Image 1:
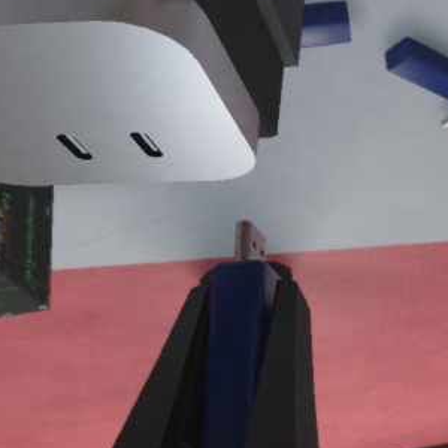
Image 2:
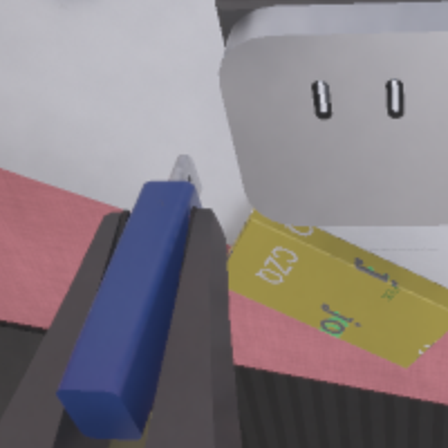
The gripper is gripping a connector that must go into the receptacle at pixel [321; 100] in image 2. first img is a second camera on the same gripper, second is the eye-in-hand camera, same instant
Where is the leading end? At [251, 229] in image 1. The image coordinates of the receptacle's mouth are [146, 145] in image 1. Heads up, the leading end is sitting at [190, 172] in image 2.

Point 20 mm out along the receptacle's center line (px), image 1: [126, 259]
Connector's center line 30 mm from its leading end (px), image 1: [243, 430]
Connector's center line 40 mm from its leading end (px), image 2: [101, 411]
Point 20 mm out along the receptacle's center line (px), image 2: [310, 188]
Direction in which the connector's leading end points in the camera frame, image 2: [0.10, -0.67, 0.74]
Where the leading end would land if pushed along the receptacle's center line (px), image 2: [208, 105]
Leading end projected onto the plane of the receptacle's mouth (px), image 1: [261, 139]
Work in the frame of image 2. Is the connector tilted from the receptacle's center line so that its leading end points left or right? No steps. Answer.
Right
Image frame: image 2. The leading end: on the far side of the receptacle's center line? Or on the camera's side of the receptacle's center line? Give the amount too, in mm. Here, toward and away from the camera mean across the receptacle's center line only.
Far side, 6 mm
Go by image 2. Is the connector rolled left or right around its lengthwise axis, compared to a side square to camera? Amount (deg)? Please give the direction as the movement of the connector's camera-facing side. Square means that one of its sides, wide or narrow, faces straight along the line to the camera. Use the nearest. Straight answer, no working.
Left, 28 degrees
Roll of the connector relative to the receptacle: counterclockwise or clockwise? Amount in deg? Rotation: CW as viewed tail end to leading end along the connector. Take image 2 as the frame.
Counterclockwise, 2 degrees
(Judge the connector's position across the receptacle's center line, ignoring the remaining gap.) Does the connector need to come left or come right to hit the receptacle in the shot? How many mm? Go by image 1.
Left, 17 mm
